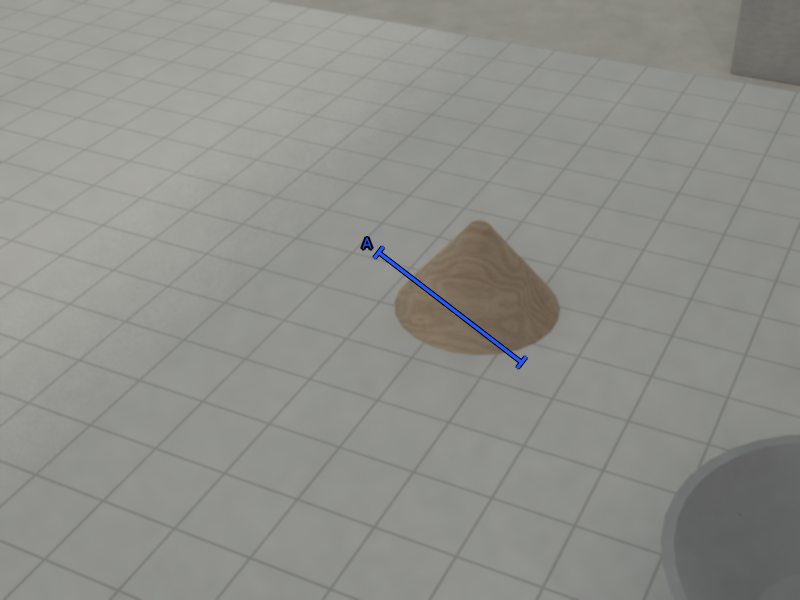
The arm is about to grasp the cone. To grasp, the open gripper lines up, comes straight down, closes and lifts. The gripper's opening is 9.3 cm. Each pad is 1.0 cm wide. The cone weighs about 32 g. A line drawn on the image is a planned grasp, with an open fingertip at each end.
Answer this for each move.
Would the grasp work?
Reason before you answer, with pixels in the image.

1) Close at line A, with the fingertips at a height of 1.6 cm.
Open fingertips: (378, 252) and (521, 362)
Way in: clear.
The fingers overlap it by 0.3 cm from their tips.
They only catch its edge, so the first finger pushes it aside.
Answer: No
